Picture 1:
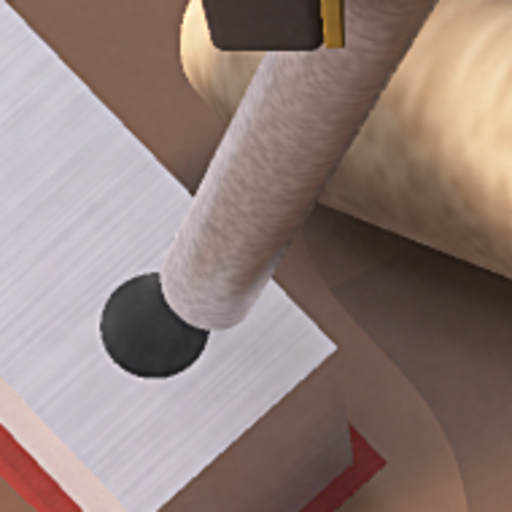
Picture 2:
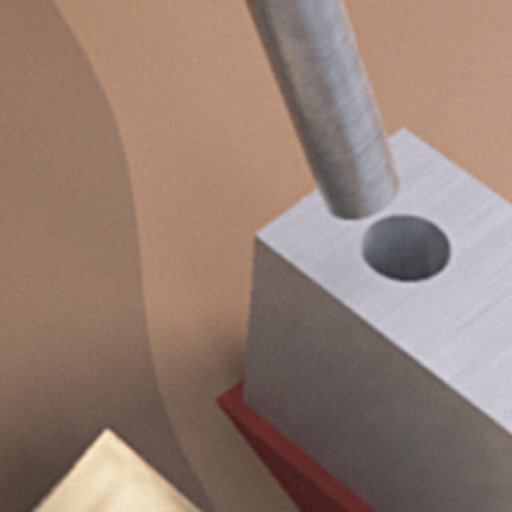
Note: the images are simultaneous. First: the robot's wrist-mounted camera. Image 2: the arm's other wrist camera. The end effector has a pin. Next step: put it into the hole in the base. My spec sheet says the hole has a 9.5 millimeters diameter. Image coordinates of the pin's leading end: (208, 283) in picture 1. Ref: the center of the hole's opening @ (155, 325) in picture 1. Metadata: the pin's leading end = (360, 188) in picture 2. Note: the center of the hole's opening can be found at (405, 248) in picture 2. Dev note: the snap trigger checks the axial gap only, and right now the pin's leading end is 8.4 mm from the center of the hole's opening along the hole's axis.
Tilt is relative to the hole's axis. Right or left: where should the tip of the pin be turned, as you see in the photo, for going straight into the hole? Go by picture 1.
right

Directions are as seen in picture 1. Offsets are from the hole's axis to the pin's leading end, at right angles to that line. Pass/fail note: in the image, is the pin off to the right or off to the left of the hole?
Off to the right

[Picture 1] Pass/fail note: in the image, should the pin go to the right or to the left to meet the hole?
To the left
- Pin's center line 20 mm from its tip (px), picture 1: (271, 168)
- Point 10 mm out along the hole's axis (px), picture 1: (137, 274)
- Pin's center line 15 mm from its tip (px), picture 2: (321, 79)
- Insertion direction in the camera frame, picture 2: [0.00, 0.50, 0.87]
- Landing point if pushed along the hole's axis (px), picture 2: (352, 248)
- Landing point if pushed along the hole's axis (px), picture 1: (220, 325)

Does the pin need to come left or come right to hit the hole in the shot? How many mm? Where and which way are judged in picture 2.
Right, 5 mm
